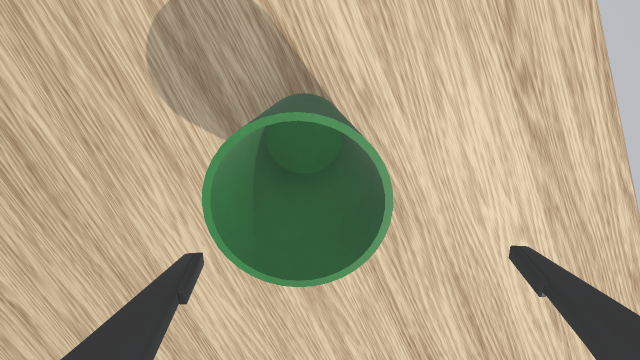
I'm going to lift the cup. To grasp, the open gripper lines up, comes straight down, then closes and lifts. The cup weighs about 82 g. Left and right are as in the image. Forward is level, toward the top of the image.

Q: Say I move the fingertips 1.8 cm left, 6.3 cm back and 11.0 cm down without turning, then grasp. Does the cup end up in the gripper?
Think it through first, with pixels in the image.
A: Open fingertips: (229, 253) and (380, 250)
Their height above the table: 6.5 cm
Way in: clear.
Between the pads: nothing. They close 0.6 cm to the side of it.
Answer: No

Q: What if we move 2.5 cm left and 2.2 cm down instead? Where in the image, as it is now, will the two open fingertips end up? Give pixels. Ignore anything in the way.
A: (144, 222) and (405, 217)

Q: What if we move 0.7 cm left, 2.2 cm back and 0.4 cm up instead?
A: (185, 330) and (479, 324)
